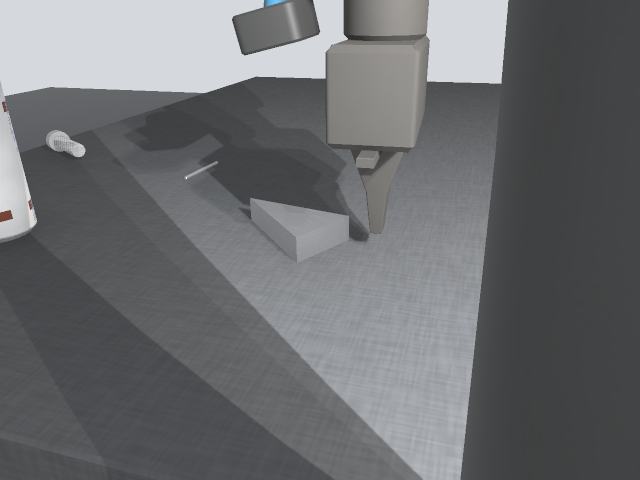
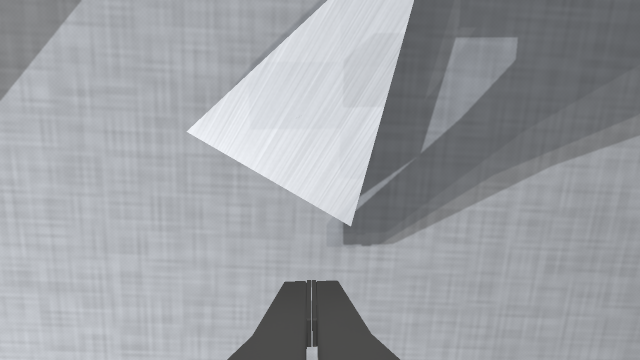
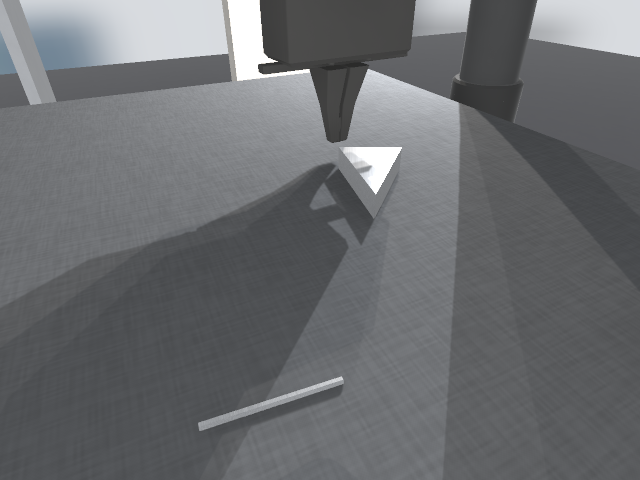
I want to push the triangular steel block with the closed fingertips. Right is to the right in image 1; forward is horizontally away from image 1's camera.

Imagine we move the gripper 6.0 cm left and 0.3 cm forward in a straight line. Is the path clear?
No.
